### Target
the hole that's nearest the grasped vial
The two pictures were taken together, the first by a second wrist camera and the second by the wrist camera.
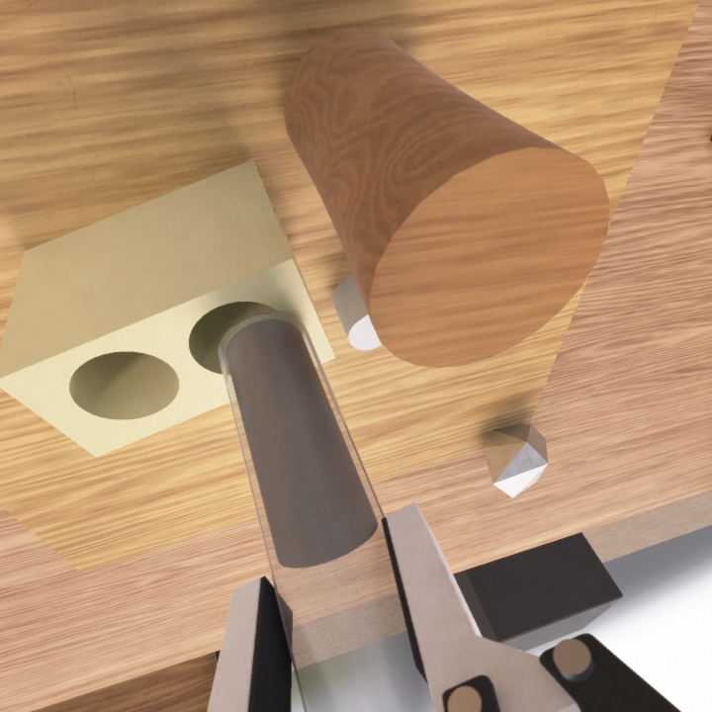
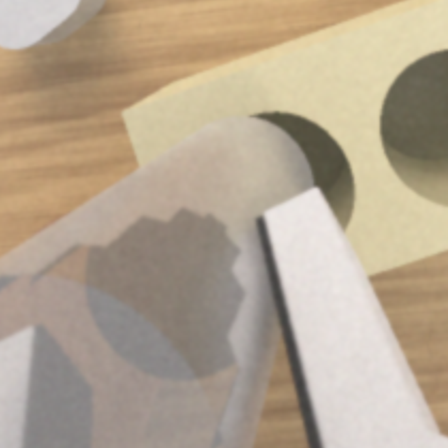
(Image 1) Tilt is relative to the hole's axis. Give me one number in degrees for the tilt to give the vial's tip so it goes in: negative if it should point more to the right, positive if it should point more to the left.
-2°
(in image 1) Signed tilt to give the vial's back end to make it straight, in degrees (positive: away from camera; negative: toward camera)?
-2°
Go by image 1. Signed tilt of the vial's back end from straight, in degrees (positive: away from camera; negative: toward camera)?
+2°
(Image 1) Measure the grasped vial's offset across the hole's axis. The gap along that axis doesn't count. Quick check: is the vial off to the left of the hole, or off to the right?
It's off to the right.
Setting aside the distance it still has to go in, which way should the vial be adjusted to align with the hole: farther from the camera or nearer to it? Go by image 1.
Nearer
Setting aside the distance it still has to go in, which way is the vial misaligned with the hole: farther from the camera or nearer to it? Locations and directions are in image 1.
Farther
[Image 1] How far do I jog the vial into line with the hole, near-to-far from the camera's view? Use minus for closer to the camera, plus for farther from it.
-1.4 mm
